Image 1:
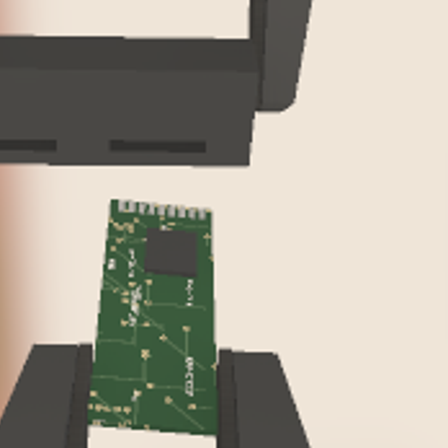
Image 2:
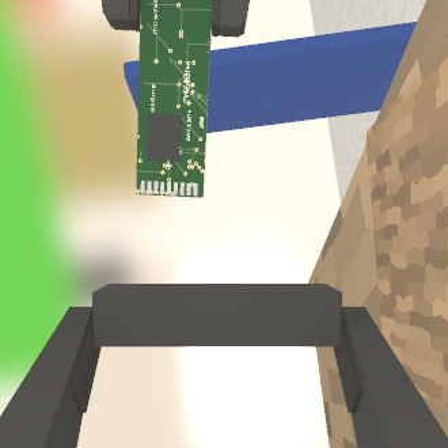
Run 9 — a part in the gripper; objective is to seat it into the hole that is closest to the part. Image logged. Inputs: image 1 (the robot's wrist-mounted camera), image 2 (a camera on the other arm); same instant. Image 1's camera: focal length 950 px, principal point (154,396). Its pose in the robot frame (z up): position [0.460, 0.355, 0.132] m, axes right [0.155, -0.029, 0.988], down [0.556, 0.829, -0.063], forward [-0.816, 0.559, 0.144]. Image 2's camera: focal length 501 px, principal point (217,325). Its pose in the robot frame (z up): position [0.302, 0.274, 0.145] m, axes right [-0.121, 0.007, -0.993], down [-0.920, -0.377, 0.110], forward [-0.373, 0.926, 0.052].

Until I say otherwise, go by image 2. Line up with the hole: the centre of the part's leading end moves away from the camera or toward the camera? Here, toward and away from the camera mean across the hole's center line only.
Away
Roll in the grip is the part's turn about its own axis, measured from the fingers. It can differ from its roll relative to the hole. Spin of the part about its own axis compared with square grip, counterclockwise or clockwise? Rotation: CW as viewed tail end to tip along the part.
Clockwise
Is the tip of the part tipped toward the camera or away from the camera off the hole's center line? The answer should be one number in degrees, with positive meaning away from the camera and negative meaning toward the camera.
0
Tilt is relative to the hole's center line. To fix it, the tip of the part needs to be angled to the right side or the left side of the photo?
It needs to be angled to the right side.
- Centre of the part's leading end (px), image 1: (160,207)
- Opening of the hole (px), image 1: (157,146)
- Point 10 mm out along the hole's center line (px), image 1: (159,170)
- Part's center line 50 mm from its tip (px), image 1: (154,380)
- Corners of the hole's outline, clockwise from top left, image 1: (109,140), (206,141), (205,152), (109,151)
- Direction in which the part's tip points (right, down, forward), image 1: [0.03, -0.70, 0.71]
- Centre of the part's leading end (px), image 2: (169,196)
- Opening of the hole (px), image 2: (171,285)
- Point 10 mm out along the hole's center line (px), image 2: (170,253)
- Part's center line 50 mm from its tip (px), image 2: (176,14)
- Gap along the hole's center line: 27.5 mm
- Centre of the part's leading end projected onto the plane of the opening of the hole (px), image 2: (171,286)
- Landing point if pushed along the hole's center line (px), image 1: (156,136)
